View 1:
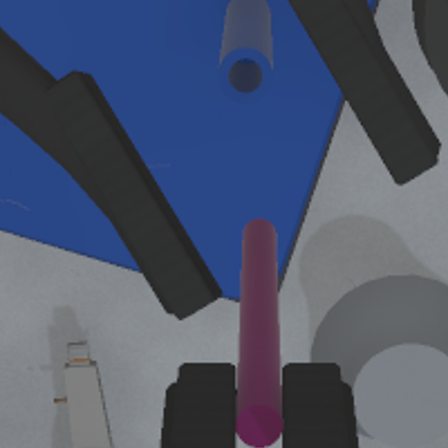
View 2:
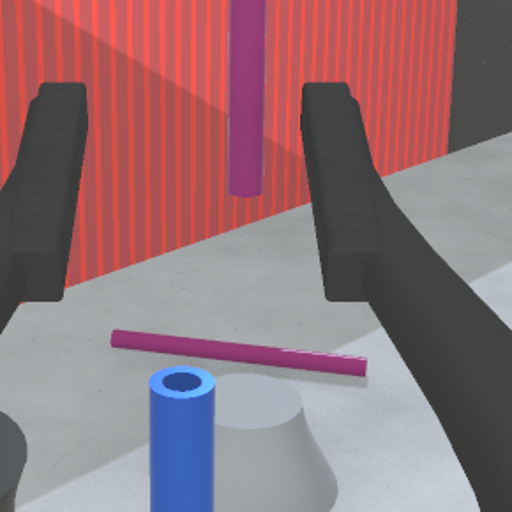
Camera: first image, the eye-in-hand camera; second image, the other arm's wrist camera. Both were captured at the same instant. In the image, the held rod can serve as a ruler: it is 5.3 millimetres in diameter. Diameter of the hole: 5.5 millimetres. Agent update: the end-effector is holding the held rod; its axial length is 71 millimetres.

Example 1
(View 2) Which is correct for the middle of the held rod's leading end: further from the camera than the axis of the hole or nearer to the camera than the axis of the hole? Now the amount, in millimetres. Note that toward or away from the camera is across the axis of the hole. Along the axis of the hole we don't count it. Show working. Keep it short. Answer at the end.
Tip at (245, 191), hole at (181, 381)
Gap along the axis ≈ 21.3 mm
Pushed straight in, it lands at (243, 324)
Its miss has a component of 58.1 px further from the camera
Scale that way ≈ 3.13 px/mm
Offset = 58.1 / 3.13 = 18.6 mm
Answer: 18.6 mm further
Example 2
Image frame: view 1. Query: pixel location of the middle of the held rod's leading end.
(259, 234)
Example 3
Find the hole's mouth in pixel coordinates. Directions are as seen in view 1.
(245, 75)
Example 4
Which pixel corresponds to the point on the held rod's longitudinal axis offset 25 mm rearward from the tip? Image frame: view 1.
(259, 287)
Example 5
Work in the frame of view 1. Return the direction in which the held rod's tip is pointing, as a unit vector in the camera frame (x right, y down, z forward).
[0.00, -0.43, 0.90]
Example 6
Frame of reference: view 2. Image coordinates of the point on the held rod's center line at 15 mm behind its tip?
(246, 92)
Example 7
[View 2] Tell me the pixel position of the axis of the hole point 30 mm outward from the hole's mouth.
(181, 172)
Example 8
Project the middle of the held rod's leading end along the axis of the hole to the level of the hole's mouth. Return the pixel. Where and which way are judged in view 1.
(259, 197)
